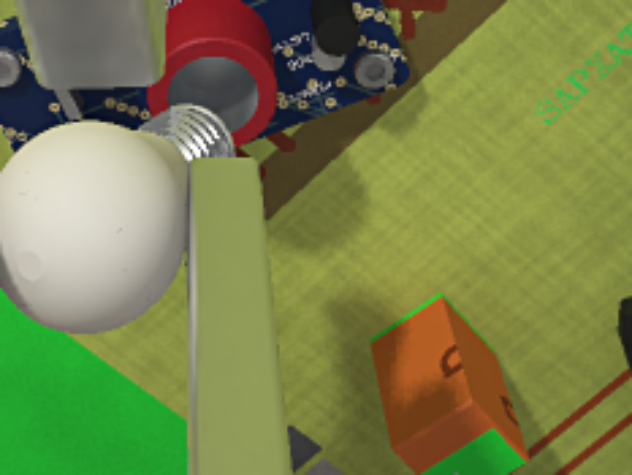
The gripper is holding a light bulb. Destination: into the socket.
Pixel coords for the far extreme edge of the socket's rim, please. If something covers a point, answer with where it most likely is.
[214, 136]
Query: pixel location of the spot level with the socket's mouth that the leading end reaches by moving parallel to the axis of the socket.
[193, 90]
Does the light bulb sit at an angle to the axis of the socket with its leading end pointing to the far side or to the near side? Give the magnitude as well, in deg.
Far side, 14.0°
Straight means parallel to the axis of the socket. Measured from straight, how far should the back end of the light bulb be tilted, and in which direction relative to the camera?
14.0°, away from the camera
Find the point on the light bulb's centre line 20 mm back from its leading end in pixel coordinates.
[126, 197]
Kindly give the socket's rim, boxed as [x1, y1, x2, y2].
[167, 56, 258, 136]
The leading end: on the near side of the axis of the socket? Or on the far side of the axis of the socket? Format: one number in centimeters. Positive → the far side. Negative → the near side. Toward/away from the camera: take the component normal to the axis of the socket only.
-0.1
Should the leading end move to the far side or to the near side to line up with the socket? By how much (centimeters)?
Far side, 0.1 cm
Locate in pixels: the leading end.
[195, 148]
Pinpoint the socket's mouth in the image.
[213, 96]
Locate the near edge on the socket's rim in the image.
[211, 56]
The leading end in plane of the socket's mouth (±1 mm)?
No
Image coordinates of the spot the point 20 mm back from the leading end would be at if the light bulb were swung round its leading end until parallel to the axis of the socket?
[197, 234]
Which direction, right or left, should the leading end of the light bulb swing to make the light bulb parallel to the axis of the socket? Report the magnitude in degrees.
Left, 27.8°
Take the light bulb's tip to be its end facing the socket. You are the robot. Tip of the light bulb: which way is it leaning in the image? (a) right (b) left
a
